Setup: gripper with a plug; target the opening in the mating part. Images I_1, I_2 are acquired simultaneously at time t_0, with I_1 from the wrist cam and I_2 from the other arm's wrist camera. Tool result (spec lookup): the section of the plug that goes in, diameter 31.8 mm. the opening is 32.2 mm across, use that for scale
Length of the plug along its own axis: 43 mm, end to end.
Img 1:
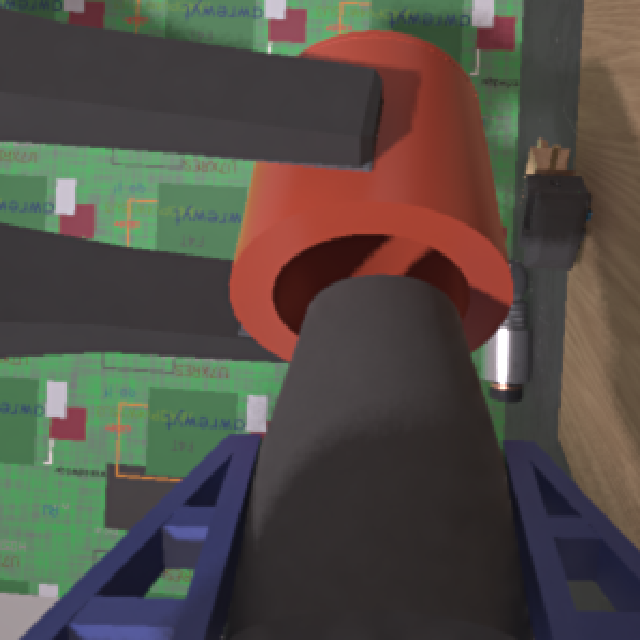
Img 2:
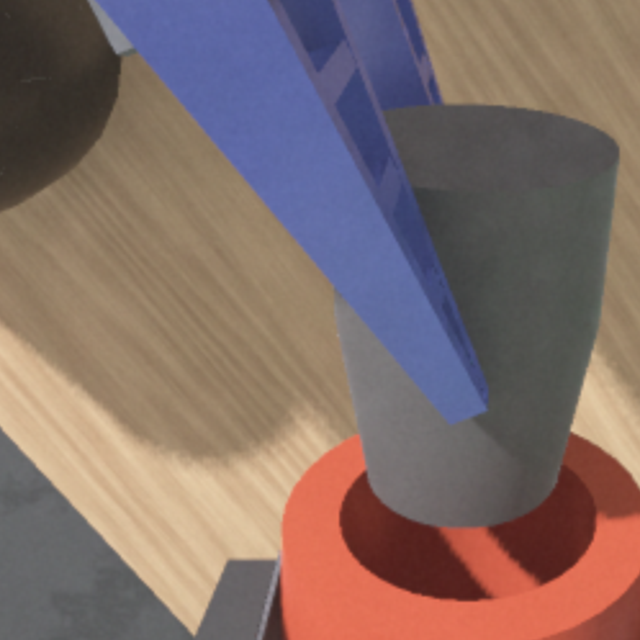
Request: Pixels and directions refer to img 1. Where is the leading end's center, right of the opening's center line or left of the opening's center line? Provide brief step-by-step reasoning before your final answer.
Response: Leading end at (382, 323), opening at (371, 300)
Gap along the axis ≈ 4.9 mm
Pushed straight in, it lands at (382, 297)
Its miss has a component of 11.4 px right
Scale that way ≈ 6.18 px/mm
Offset = 11.4 / 6.18 = 1.8 mm
Answer: right
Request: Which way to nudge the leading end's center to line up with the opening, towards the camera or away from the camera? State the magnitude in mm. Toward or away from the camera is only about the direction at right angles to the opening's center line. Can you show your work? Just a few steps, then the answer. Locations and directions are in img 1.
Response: Img 1: leading end at (382, 323), opening at (371, 300)
Img 2: leading end at (463, 465), opening at (469, 509)
Let g be the gap along the axis, d the offset away from img 1's camera, and s the offset to the right in img 1
s ≈ 1.9 mm
In img 1 it looks 3.4 mm out along the axis: 0.8 g + 0.6 d - 0.01 s = 3.4
In img 2 it looks -1.0 mm across the axis (right is positive): 1.0 d - 0.01 s = -1.0
Solving: g = 5.0 mm, d = -1.0 mm
Answer: away, 1.0 mm
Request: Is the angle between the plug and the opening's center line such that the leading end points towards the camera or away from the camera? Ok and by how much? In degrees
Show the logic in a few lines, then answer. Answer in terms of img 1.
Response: Leading end at (382, 323)
30 mm back along its center line: (379, 534)
If it were straight, that would be at (383, 535)
The difference has a component of 0.2 px towards the camera
At about 3.37 px/mm, that's 0.2 / 3.37 = 0.1 mm
Its tail end leans asin(0.1 / 30) = 0° that way
Answer: 0°
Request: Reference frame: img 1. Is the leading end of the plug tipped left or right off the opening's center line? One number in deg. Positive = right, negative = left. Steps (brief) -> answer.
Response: Leading end at (382, 323)
30 mm back along its center line: (379, 534)
If it were straight, that would be at (383, 535)
The difference has a component of 3.6 px left
At about 8.22 px/mm, that's 3.6 / 8.22 = 0.4 mm
Its tail end leans asin(0.4 / 30) = 1° that way, so its leading end points right
Answer: 1
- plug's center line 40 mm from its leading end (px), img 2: (474, 164)
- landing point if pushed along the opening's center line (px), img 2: (462, 500)
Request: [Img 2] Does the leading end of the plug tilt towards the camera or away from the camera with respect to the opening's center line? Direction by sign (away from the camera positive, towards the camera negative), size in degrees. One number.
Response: 1
